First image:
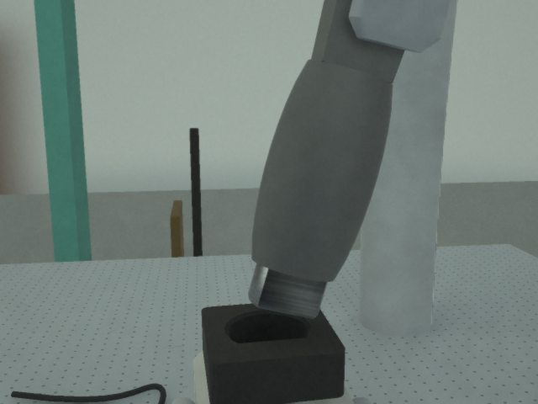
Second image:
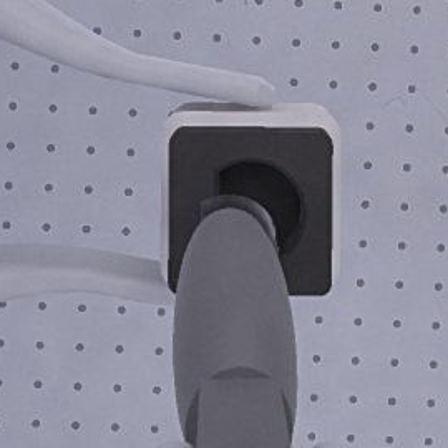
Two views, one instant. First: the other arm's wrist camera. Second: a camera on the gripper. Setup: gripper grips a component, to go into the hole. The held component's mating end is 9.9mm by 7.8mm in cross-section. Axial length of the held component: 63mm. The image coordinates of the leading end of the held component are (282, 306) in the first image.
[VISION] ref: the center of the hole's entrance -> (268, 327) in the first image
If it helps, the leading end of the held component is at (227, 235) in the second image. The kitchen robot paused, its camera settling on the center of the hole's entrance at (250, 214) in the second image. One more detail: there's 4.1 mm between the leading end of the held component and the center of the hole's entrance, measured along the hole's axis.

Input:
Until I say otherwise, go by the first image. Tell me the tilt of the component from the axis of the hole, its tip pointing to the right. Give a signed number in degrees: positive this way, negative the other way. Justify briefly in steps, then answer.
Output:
Tip at (282, 306)
30 mm back along its center line: (345, 89)
If it were straight, that would be at (282, 79)
The difference has a component of 65.3 px to the right
At about 7.91 px/mm, that's 65.3 / 7.91 = 8.3 mm
Its tail end leans asin(8.3 / 30) = 16° that way, so its tip points to the left
Final answer: -16
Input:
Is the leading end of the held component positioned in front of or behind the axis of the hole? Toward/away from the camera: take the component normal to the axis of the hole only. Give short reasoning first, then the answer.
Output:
Tip at (282, 306), hole at (268, 327)
Gap along the axis ≈ 4.1 mm
Pushed straight in, it lands at (282, 334)
Its miss has a component of 6.4 px toward the viewer
Scale that way ≈ 3.21 px/mm
Offset = 6.4 / 3.21 = 2.0 mm
Final answer: In front
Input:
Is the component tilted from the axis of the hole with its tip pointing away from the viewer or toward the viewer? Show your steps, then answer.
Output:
If it were straight, the component would be seen about 67° from end-on
It's seen about 74° from end-on
Its tail end leans 74 - 67 = 7° away from the viewer, so its tip points toward the viewer
Final answer: Toward
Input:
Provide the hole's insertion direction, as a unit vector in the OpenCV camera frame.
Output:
[0.00, 0.97, 0.23]
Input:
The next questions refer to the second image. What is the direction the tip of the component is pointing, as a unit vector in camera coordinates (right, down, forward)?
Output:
[-0.05, -0.32, 0.95]
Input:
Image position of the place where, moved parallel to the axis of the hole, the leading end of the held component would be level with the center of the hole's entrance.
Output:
(228, 228)
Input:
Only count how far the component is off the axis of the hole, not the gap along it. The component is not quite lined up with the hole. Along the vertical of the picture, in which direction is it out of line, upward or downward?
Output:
Downward
